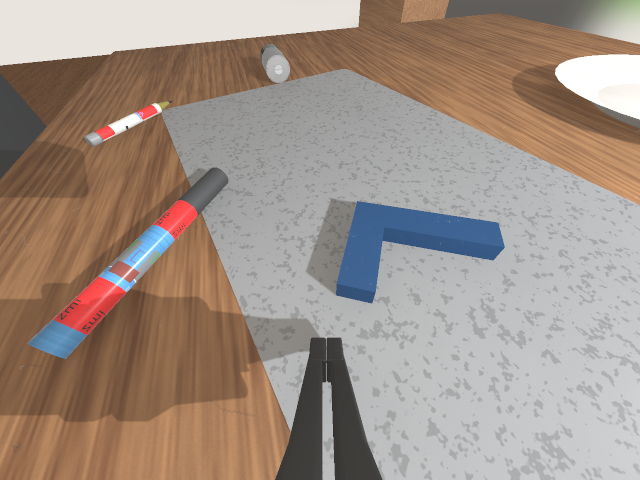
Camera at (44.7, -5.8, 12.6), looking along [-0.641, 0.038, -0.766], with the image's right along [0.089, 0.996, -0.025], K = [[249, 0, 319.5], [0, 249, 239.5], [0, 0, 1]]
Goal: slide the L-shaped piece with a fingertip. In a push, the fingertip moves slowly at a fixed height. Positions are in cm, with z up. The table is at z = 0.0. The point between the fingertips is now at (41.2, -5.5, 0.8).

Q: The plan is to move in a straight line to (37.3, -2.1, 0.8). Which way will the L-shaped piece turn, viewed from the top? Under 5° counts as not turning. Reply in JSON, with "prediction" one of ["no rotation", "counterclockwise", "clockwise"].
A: {"prediction": "no rotation"}
